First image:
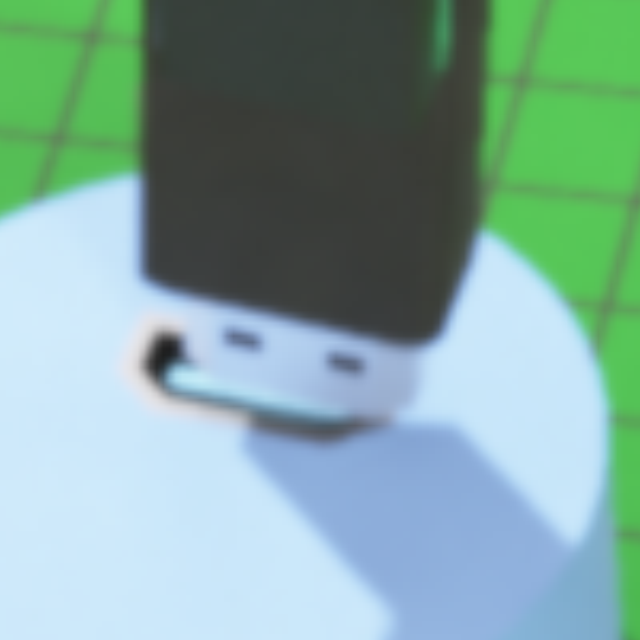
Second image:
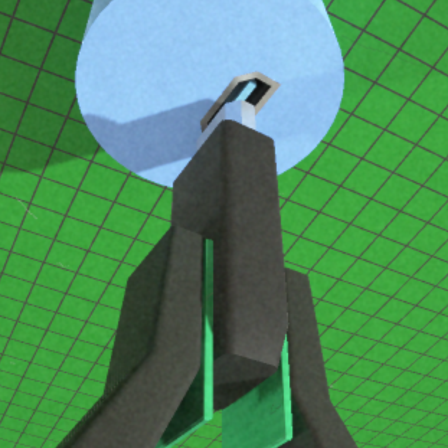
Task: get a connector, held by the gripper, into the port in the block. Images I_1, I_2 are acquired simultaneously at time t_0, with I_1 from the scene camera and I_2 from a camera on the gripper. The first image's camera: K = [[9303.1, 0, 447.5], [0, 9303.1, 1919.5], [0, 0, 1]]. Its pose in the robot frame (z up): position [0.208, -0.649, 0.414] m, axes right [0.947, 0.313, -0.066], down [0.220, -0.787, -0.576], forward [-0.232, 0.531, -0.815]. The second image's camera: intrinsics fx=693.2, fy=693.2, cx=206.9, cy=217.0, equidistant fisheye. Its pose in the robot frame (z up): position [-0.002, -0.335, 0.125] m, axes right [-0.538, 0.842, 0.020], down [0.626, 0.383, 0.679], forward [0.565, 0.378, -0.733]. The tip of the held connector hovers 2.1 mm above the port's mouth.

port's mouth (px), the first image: [260, 382]
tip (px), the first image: [303, 376]
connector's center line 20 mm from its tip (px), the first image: [312, 125]
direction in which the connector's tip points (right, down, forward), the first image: [-0.04, 0.57, 0.82]
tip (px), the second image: [221, 126]
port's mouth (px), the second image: [235, 109]
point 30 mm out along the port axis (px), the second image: [245, 227]
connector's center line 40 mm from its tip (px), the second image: [222, 320]
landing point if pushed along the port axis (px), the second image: [221, 119]
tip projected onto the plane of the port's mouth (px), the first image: [305, 402]

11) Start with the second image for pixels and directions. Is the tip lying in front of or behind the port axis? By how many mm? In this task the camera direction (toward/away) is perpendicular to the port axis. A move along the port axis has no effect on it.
behind, 2.0 mm

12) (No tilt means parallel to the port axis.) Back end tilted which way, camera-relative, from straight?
Away from the camera.

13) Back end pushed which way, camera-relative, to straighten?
Toward the camera.

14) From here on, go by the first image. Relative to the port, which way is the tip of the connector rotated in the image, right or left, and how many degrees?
Left, 6 degrees
